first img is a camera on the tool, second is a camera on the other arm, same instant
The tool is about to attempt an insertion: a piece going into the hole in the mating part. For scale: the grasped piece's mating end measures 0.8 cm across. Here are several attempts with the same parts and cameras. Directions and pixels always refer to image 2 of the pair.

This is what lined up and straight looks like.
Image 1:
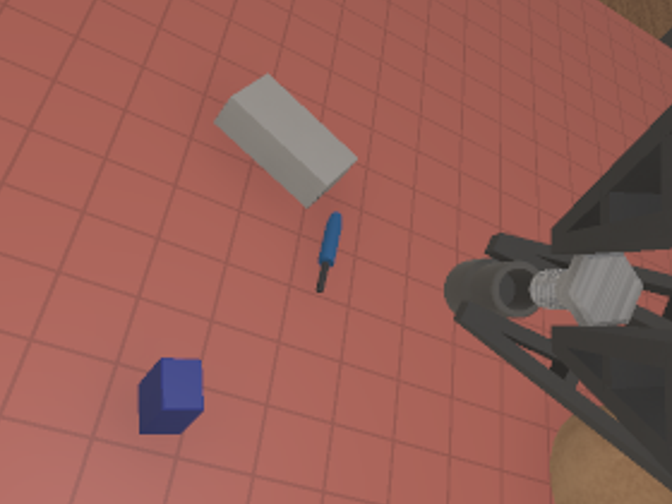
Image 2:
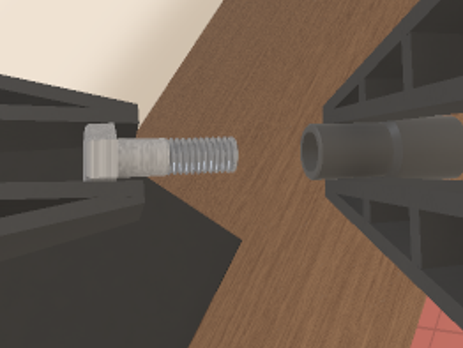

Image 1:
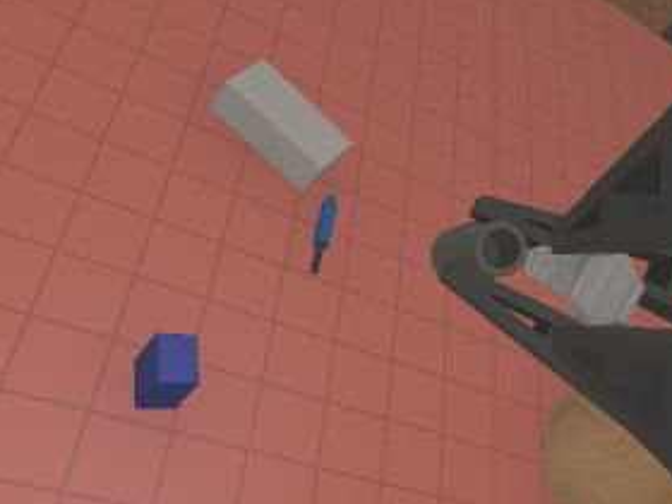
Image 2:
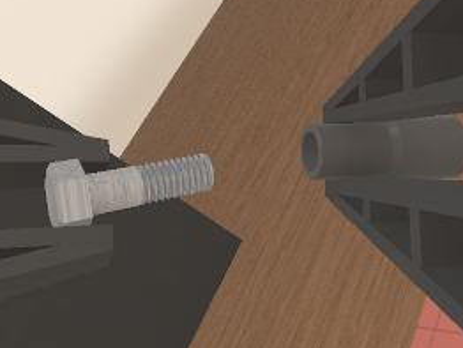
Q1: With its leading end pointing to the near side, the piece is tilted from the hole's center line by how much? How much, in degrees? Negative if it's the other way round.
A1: -8
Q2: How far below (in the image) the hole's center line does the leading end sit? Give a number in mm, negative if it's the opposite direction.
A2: +3.4
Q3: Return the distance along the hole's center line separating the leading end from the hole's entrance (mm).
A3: 24.6 mm

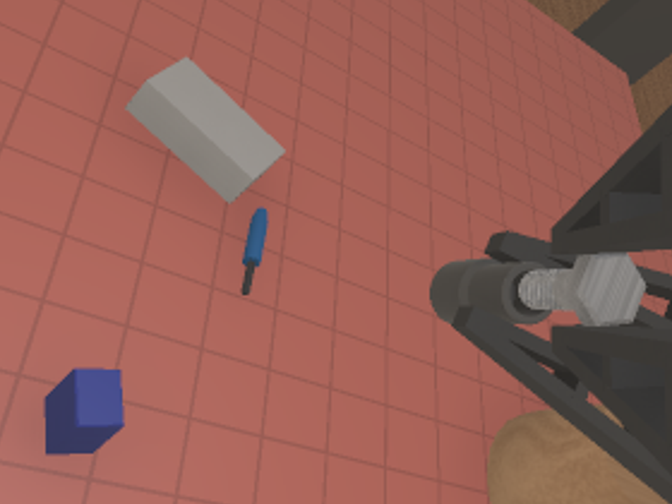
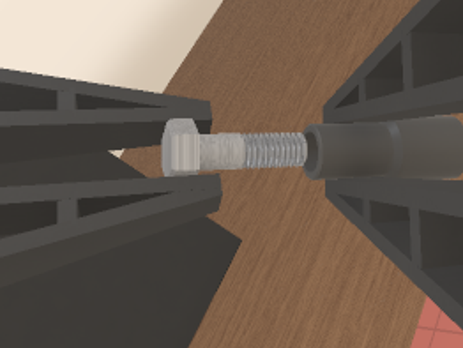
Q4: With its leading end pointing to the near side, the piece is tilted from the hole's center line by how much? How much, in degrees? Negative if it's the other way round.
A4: 0
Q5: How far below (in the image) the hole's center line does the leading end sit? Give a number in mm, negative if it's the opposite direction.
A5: -0.6
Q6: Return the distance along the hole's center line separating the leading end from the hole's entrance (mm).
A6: 2.0 mm
